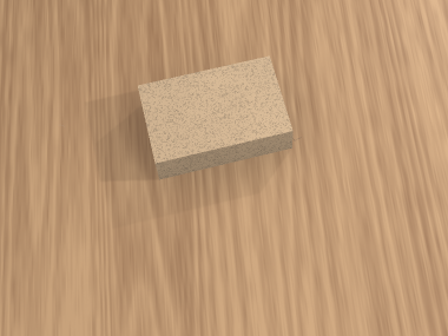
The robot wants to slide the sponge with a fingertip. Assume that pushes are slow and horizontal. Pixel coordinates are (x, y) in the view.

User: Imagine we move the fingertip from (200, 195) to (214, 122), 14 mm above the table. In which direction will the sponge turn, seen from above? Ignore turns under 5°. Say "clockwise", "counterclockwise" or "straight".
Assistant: straight
